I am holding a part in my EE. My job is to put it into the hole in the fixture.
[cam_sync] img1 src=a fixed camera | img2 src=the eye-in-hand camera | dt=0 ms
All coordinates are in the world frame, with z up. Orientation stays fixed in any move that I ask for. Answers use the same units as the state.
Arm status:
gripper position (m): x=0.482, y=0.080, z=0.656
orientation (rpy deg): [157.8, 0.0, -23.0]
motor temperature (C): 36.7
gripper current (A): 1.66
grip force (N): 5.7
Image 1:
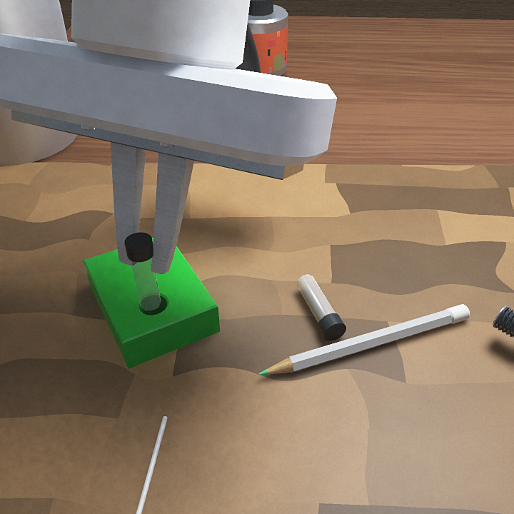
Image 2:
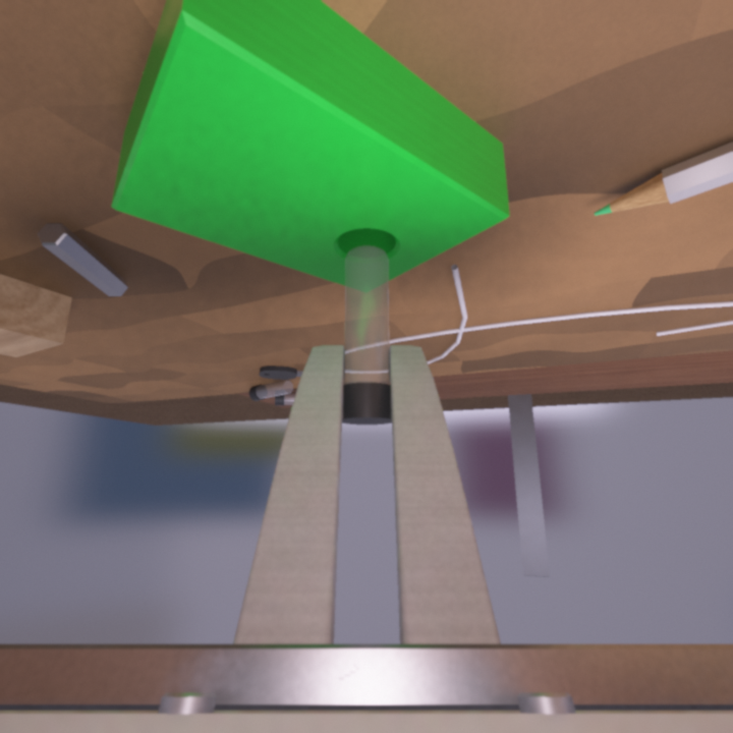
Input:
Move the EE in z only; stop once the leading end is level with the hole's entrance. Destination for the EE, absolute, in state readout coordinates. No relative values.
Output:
x=0.482, y=0.080, z=0.655
